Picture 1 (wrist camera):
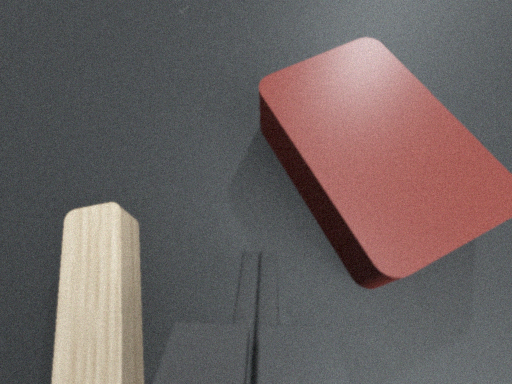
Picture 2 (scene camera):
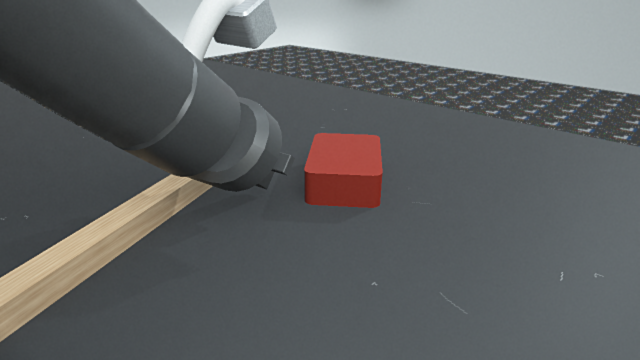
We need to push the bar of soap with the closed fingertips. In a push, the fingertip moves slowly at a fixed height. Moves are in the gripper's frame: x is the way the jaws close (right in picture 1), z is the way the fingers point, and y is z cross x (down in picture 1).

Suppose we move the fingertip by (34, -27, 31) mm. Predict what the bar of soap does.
It slides along with almost no turn.

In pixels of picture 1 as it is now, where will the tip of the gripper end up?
(354, 166)
